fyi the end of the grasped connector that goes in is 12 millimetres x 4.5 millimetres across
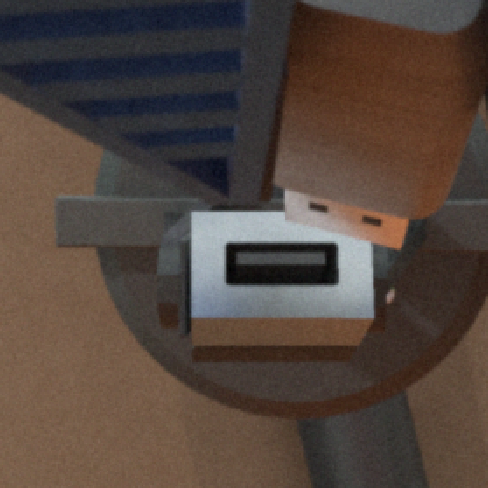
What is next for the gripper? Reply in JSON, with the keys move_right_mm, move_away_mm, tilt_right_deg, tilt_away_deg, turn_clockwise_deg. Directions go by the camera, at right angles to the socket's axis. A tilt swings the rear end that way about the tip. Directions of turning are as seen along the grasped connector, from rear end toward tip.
{"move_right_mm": -5.2, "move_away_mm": -3.6, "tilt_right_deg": 4, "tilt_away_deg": -2, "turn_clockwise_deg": -17}
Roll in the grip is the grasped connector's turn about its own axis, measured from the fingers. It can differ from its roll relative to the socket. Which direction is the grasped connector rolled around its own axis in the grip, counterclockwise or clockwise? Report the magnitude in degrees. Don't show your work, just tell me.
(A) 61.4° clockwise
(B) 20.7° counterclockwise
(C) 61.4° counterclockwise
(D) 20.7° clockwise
D
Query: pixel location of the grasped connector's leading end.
[347, 215]
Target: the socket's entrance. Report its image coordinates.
[281, 263]
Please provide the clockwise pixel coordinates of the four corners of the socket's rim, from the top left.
[224, 242], [338, 242], [339, 285], [224, 285]
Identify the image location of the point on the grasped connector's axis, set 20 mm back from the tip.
[361, 125]
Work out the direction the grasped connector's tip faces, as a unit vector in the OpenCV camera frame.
[0.07, 0.32, 0.95]
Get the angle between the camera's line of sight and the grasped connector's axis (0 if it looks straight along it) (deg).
22.7°
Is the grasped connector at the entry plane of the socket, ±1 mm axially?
No
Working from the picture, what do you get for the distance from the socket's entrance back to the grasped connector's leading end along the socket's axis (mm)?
10.3 mm
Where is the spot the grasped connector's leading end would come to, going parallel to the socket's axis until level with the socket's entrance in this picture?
[336, 247]
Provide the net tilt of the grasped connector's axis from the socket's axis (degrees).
4.5°
